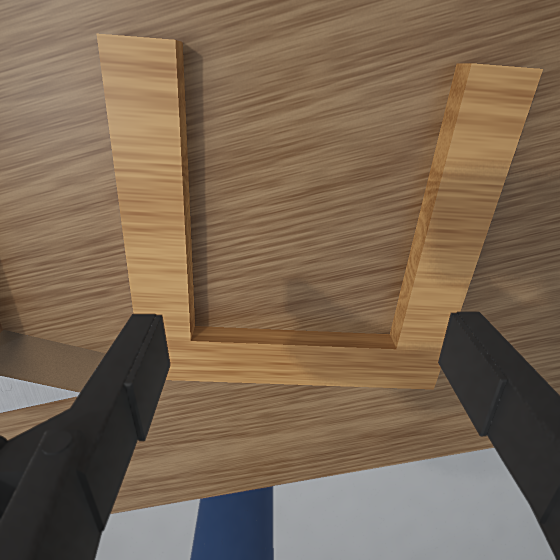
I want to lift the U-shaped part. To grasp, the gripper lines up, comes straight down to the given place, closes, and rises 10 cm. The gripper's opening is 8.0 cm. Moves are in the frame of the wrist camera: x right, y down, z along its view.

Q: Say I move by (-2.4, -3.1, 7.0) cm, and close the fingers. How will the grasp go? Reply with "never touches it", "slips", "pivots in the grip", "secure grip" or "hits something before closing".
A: hits something before closing

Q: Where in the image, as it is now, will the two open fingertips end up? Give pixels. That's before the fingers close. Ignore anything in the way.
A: (159, 249) and (330, 248)

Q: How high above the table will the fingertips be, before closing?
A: 0.4 cm

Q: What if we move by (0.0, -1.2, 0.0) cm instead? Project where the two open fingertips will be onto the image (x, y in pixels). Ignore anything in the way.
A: (167, 299) and (443, 297)

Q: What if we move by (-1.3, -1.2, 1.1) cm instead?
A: (136, 297) and (387, 295)
